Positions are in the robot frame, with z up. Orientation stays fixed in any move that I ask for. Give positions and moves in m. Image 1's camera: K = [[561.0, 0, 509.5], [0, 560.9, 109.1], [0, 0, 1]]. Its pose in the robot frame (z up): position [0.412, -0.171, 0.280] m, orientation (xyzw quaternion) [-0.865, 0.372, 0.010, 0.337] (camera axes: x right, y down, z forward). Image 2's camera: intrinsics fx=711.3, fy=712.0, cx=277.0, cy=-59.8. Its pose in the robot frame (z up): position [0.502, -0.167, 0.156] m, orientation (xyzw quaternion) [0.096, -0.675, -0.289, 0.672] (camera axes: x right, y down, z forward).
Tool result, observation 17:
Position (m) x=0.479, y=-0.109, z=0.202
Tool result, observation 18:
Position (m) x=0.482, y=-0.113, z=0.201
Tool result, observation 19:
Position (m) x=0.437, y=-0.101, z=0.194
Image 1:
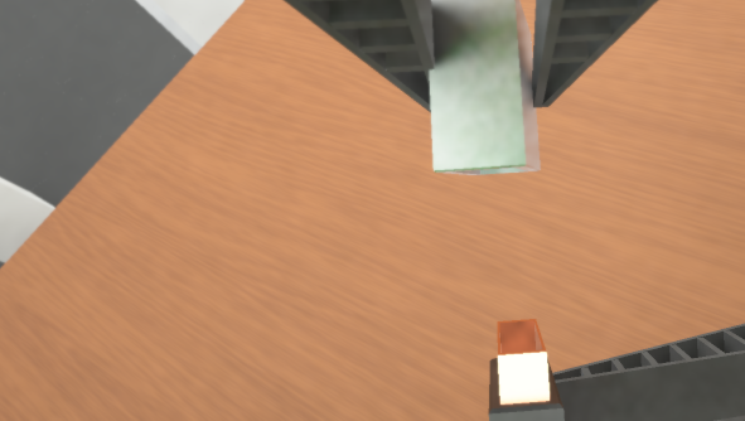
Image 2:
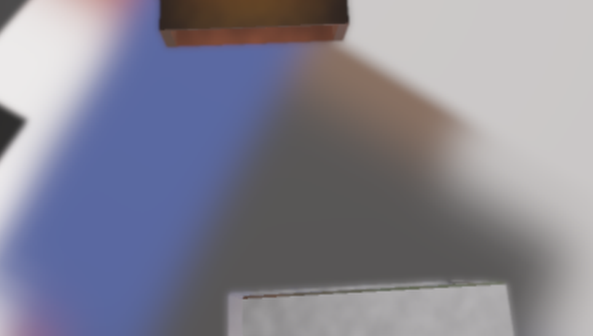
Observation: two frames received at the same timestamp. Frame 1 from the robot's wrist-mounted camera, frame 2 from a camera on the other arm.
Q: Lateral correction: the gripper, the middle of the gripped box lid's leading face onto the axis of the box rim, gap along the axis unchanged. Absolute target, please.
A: x=0.441, y=-0.096, z=0.183
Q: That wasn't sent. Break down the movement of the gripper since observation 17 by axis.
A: x=-0.042, y=0.008, z=-0.008
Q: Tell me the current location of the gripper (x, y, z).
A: x=0.437, y=-0.101, z=0.194
